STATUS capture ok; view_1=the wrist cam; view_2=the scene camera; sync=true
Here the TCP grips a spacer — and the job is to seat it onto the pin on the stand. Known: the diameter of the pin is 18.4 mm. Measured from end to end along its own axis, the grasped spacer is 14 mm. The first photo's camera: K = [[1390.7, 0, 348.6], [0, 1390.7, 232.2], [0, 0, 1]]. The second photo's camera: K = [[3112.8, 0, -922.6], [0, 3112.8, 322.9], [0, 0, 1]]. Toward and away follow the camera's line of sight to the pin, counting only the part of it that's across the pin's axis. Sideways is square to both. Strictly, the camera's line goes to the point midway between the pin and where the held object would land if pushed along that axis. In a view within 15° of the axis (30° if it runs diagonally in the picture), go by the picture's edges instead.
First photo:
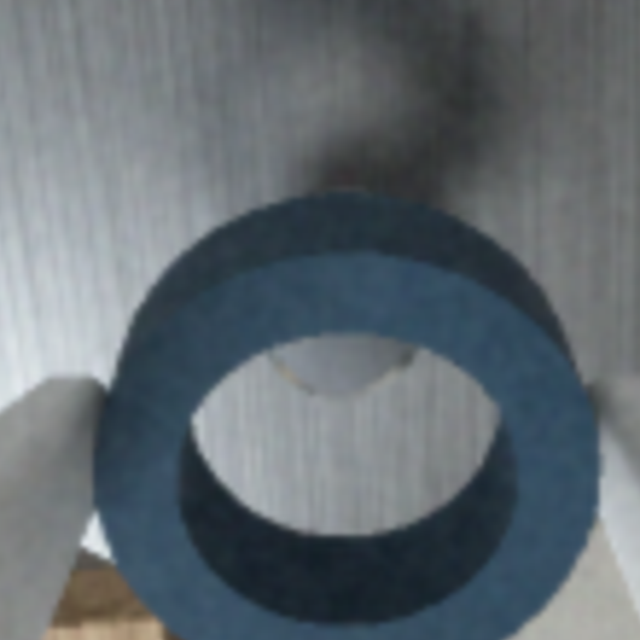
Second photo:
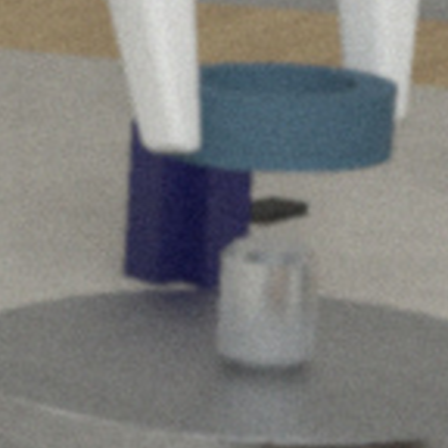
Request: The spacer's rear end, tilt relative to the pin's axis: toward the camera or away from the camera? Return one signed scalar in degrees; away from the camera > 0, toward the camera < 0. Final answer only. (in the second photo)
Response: 0
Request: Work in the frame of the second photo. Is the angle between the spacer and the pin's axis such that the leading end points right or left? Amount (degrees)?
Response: 0 deg
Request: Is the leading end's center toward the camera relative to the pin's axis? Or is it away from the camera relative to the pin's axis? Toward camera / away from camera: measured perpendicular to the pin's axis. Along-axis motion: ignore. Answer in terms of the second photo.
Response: Away
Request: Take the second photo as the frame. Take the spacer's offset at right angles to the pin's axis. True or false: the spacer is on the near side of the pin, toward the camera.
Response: False
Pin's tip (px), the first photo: (341, 334)
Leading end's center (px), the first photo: (345, 406)
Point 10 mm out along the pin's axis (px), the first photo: (341, 377)
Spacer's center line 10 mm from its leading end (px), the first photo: (347, 461)
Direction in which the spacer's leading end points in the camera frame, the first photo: [-0.02, -0.38, 0.92]
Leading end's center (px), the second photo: (272, 150)
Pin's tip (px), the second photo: (271, 245)
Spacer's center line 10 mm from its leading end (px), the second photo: (276, 101)
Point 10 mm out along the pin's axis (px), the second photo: (274, 197)
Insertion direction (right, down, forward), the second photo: [0.03, 0.97, 0.26]
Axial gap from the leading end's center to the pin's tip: 19 mm
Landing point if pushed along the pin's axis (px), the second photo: (266, 243)
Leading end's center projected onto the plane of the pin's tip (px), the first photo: (344, 319)
